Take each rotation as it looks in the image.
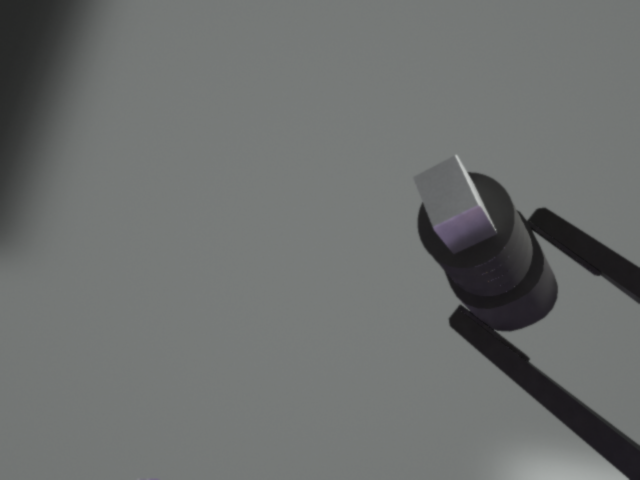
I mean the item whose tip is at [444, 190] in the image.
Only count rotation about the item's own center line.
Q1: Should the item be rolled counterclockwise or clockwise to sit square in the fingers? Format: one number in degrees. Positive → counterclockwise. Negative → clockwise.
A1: 27

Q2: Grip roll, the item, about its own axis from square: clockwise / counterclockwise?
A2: Clockwise
